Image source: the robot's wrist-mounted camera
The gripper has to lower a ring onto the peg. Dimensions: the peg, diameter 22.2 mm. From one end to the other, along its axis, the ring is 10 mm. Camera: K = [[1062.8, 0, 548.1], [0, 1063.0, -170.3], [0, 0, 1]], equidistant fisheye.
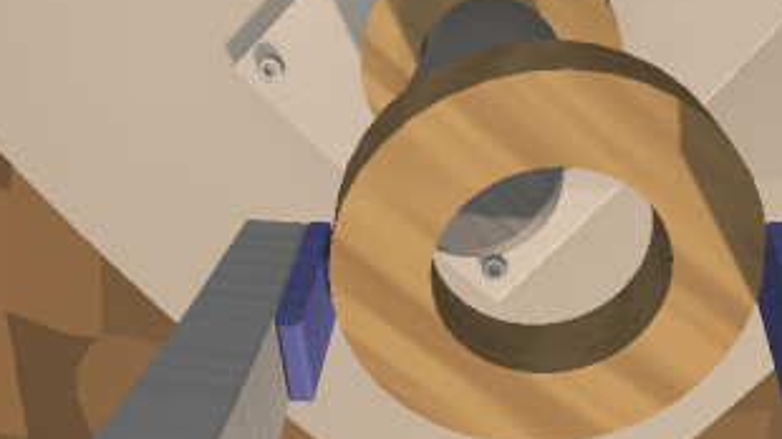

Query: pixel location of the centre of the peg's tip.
(468, 179)
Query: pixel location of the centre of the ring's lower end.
(541, 231)
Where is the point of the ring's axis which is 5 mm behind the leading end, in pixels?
(547, 253)
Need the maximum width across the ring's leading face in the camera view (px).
405 px
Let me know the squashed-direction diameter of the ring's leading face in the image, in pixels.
350 px
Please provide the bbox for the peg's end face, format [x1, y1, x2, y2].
[390, 105, 546, 248]
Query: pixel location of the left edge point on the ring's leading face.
(335, 217)
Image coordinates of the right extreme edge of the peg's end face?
(546, 187)
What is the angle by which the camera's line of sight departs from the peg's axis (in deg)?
21 degrees
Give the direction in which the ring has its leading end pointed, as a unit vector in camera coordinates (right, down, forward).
[-0.12, -0.11, 0.99]
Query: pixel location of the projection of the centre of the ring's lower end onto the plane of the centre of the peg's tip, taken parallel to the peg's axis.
(542, 194)
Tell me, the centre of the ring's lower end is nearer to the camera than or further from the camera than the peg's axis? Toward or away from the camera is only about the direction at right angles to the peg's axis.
further
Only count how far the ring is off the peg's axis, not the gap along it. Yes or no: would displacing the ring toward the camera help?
Yes
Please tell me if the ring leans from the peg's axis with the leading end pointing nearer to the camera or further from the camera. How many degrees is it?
nearer, 4 degrees
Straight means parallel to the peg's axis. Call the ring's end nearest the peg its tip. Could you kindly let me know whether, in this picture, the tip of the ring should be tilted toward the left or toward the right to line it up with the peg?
The tip should be tilted toward the right.
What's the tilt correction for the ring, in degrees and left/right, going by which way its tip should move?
7° right
